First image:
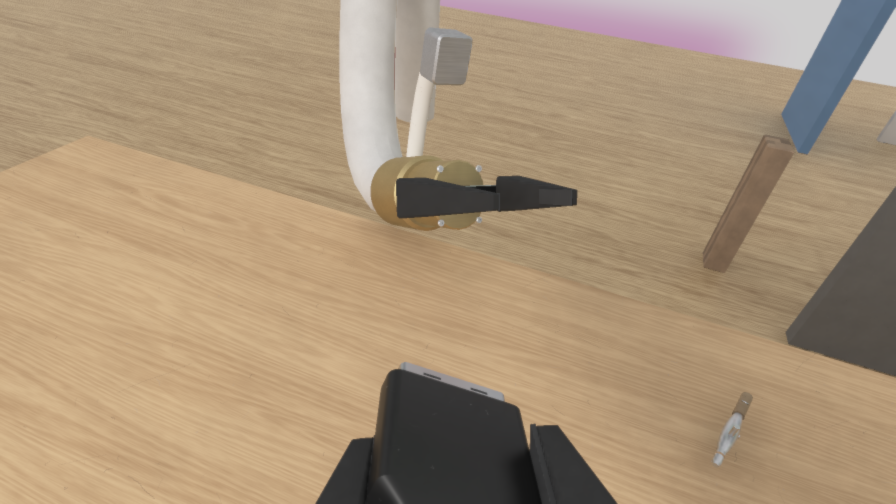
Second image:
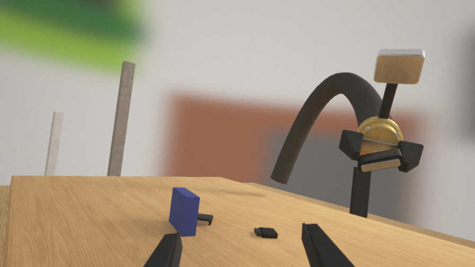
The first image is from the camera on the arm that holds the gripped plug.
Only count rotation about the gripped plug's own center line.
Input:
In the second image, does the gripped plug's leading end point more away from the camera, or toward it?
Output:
toward

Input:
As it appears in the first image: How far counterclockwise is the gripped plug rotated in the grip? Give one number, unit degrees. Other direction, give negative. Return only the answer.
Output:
-27

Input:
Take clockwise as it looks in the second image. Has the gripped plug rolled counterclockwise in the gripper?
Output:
yes
